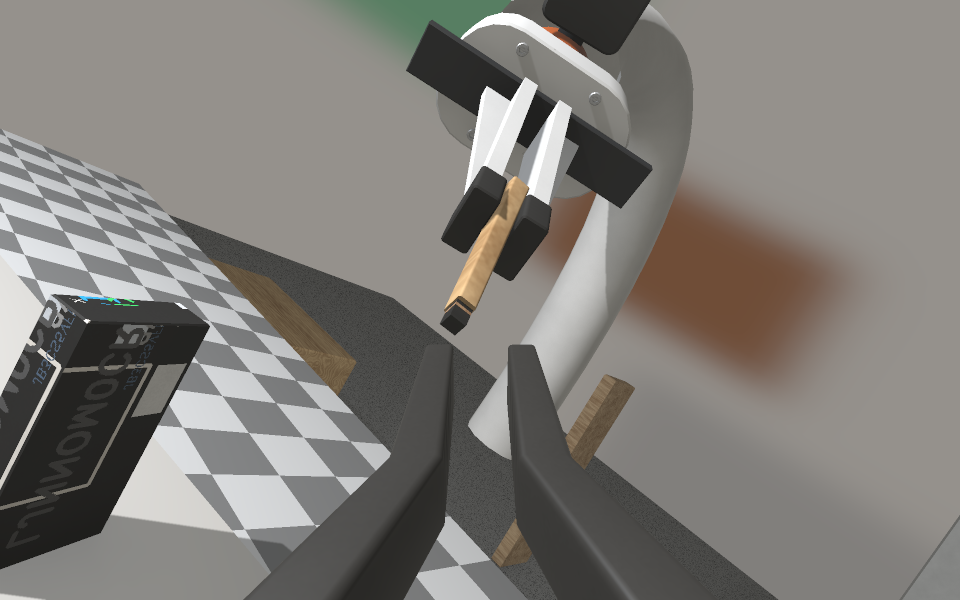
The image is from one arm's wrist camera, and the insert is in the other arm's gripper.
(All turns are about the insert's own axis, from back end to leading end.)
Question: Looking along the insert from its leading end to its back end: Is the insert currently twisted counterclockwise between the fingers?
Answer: no

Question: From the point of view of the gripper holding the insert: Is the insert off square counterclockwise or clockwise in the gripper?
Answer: counterclockwise

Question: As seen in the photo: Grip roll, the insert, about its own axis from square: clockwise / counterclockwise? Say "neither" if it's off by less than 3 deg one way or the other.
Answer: clockwise
